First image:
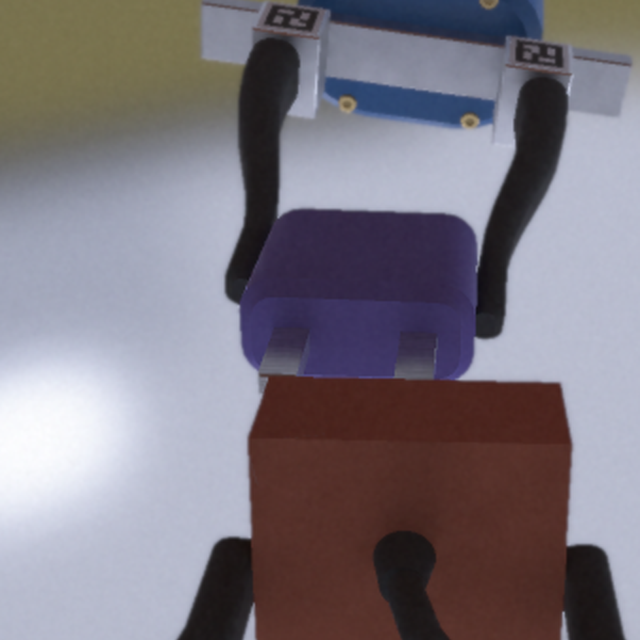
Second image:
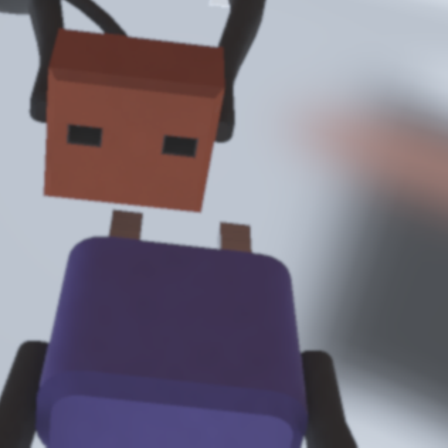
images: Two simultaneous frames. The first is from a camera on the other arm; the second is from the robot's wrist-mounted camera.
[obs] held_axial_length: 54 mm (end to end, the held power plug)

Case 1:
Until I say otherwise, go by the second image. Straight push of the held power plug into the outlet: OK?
No. Tilt the held power plug's tail end 5° further from the camera, pivoting on its tip. Move the held power plug 11.7 mm to the left. Then slide it straight in.
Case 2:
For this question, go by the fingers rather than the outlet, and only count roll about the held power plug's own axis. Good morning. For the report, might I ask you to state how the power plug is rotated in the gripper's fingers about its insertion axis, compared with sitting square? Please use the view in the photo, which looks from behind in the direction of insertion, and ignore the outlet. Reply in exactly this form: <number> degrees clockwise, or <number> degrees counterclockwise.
6 degrees clockwise
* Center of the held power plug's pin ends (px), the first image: x=344, y=388
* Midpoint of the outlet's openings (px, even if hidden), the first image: x=410, y=478
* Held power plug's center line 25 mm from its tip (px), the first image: x=360, y=317
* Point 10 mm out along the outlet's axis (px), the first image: x=413, y=443
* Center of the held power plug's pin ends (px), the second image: x=180, y=223
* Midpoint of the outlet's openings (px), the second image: x=132, y=141
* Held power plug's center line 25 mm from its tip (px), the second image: x=176, y=308
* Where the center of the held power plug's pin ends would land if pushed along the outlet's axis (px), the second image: x=183, y=144
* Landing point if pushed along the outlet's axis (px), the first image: x=327, y=472
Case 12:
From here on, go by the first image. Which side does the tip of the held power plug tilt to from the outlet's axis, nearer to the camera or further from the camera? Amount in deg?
5° further
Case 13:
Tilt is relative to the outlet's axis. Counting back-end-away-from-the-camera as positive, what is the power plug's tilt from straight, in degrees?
-5 degrees
